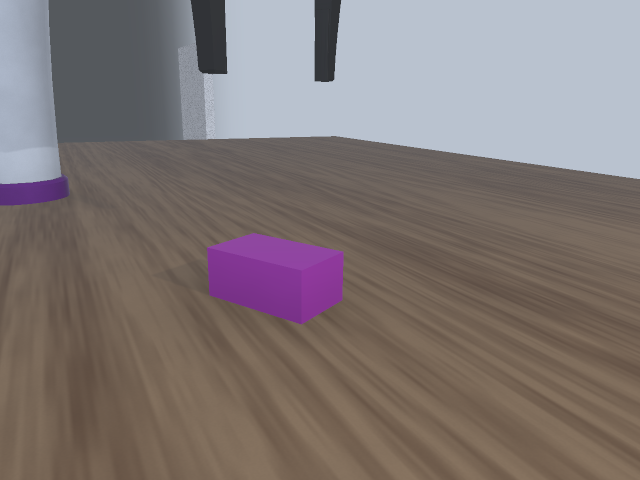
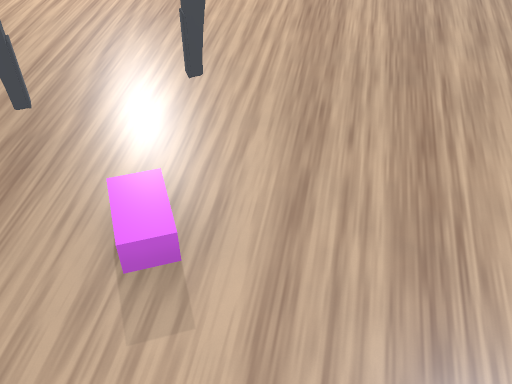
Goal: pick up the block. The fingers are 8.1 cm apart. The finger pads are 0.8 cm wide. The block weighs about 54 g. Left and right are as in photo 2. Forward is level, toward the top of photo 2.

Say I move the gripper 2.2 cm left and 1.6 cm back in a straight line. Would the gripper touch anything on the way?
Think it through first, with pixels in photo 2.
Path of the gripper's tip: (112, 88) to (62, 106)
Height above the table: 11.2 cm to 11.2 cm
Nothing is in the way.
Answer: No
